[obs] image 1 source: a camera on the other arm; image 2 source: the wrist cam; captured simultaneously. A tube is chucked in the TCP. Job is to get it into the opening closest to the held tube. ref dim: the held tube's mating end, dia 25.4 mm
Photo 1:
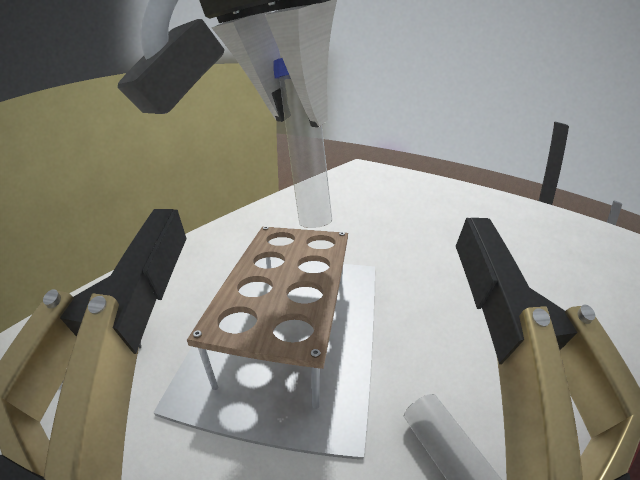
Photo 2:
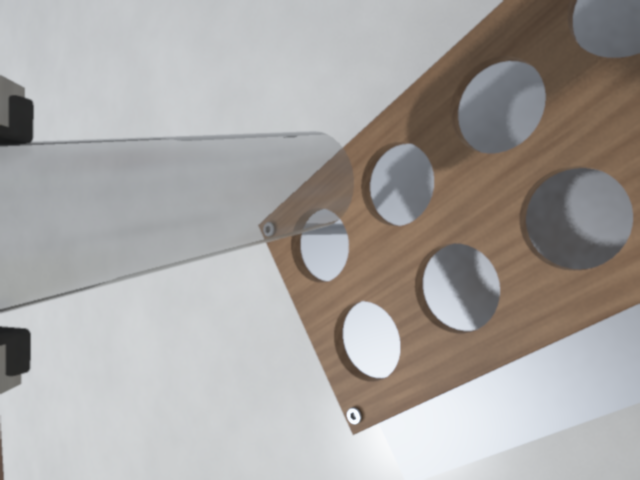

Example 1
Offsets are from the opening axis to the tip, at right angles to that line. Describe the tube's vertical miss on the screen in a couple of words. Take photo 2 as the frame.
Too far down
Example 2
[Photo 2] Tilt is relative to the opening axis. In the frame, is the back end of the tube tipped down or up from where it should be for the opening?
down
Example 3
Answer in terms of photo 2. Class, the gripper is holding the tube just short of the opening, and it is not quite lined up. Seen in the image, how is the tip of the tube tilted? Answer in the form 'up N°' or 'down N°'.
up 9°
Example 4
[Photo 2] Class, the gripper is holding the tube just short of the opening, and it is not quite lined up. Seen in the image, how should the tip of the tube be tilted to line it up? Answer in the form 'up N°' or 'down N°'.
down 9°
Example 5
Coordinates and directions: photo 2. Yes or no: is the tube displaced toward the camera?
No
